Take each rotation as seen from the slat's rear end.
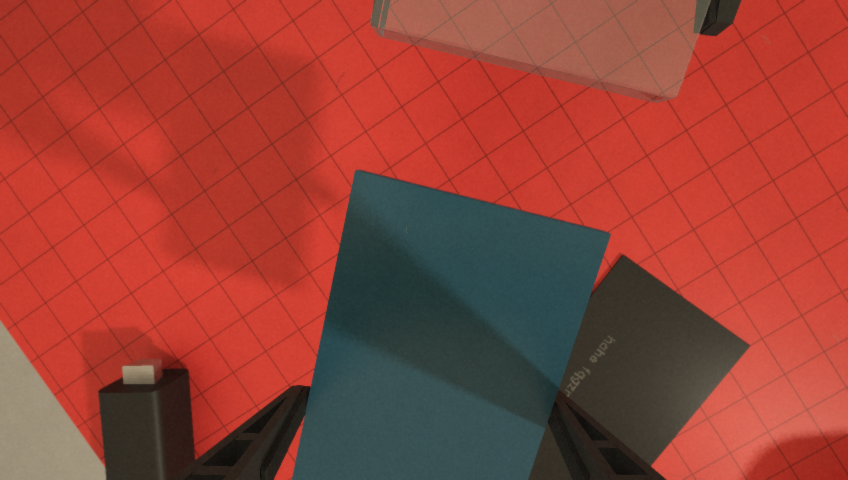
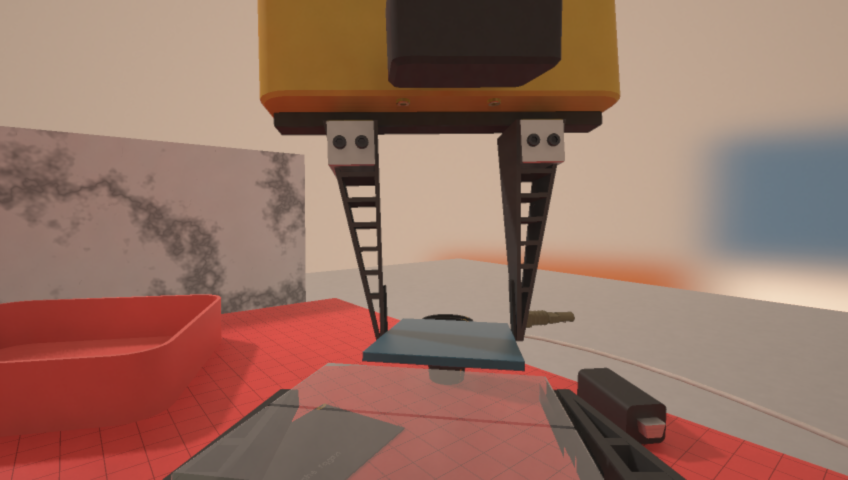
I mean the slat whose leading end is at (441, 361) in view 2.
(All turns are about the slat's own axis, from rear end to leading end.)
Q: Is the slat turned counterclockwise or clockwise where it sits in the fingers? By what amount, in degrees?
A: Counterclockwise, 4°
